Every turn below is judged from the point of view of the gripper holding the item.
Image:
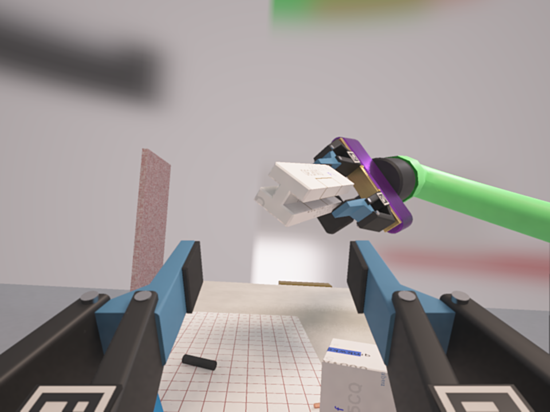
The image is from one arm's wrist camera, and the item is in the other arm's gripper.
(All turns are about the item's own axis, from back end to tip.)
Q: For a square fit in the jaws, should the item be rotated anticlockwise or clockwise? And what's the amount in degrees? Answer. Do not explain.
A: 19 degrees anticlockwise
